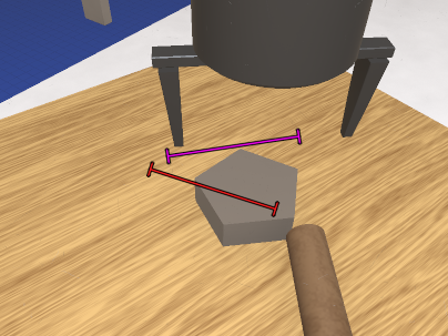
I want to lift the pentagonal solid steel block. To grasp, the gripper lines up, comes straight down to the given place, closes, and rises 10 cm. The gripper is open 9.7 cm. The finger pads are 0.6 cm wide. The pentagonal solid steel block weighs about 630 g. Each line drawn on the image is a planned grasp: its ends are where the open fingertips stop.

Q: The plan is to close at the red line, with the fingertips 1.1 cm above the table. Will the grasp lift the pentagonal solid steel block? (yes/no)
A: no
